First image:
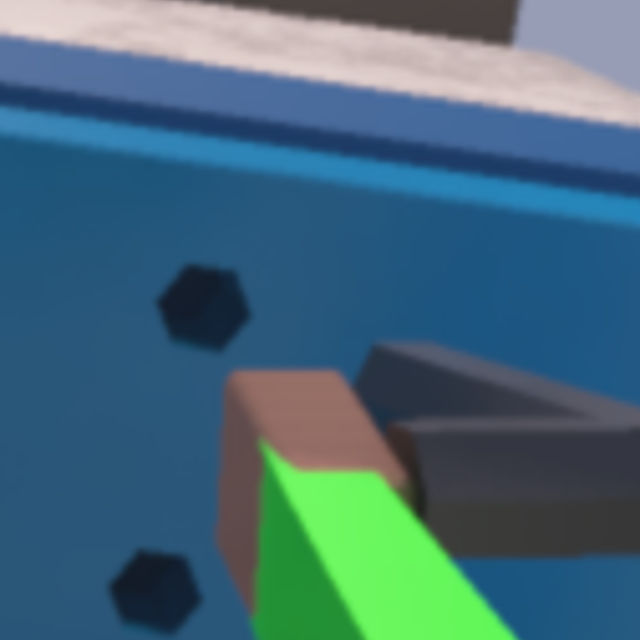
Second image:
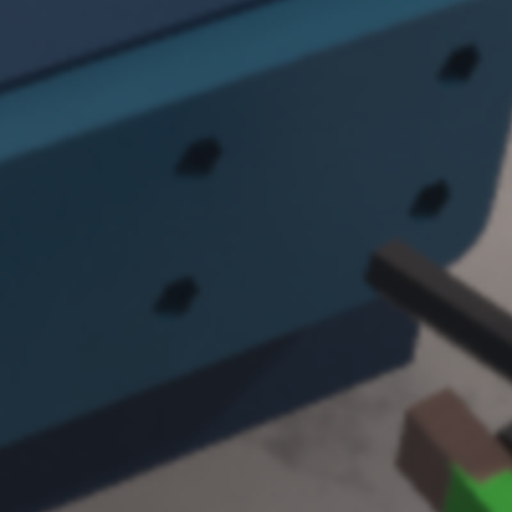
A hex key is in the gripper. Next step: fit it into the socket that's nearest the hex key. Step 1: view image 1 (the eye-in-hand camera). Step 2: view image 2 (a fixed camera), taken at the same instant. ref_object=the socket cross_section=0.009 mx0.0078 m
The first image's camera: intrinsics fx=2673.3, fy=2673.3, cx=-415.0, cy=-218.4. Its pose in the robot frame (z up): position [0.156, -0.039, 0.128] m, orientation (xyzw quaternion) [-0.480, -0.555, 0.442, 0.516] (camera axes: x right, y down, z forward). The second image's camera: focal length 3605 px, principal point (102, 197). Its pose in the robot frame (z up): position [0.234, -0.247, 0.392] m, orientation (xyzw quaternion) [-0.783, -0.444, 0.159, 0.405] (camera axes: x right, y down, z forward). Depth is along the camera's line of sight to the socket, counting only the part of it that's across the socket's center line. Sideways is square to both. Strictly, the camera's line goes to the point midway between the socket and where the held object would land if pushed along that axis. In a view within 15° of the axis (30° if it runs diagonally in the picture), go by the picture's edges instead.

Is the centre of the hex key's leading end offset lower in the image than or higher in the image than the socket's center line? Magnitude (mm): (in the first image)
3.4 mm higher
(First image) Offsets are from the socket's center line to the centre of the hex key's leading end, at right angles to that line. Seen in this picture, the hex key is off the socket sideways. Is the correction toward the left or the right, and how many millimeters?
Toward the left, 6.3 mm
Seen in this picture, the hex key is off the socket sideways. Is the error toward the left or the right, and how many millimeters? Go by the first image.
Toward the right, 6.3 mm
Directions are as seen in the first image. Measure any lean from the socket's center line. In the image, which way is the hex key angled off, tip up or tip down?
Tip down
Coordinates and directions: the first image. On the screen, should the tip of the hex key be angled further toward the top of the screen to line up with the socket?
Yes
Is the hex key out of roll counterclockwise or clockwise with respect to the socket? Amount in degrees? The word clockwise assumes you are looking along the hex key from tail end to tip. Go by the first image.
9 degrees counterclockwise
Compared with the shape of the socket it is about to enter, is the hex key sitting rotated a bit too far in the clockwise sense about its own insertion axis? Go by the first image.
No
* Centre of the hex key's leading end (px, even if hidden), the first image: (400, 392)
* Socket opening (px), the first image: (204, 308)
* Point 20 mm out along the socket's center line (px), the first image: (264, 375)
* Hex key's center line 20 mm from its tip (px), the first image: (500, 429)
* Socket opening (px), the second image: (198, 160)
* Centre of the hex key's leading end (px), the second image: (384, 264)
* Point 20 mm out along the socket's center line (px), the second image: (281, 238)
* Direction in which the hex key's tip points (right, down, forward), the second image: [-0.58, -0.41, 0.70]
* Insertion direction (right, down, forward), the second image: [-0.57, -0.56, 0.60]
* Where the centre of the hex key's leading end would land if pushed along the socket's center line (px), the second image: (233, 126)
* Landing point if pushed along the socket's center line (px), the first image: (274, 271)
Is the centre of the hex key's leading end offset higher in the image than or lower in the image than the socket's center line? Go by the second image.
Higher
